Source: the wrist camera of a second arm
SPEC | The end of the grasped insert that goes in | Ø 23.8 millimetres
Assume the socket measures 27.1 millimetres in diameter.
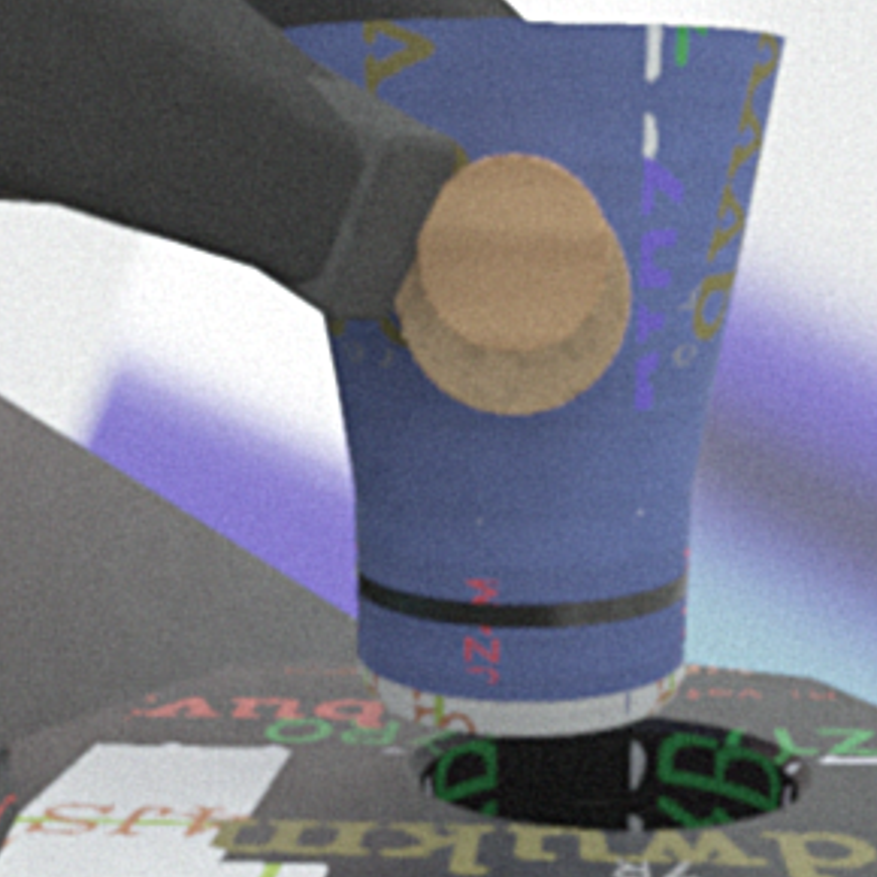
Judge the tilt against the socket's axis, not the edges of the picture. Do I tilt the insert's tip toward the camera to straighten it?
Yes.
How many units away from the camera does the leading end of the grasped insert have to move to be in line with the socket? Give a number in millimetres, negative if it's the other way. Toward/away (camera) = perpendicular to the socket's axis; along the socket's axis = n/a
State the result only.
-3.2
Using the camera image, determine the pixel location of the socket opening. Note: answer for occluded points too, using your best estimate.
(608, 765)
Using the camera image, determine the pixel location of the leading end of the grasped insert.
(521, 680)
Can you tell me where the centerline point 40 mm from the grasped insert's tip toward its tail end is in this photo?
(525, 101)
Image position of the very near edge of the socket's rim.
(613, 827)
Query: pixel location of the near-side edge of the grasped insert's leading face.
(515, 735)
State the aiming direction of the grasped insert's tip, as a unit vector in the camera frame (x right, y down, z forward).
[0.00, 0.95, 0.31]
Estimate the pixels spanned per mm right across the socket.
13.9
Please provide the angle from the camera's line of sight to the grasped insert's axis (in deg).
71°
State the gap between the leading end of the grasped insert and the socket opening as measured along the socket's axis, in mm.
5.4 mm
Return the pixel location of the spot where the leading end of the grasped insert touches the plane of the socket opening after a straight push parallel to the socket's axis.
(520, 751)
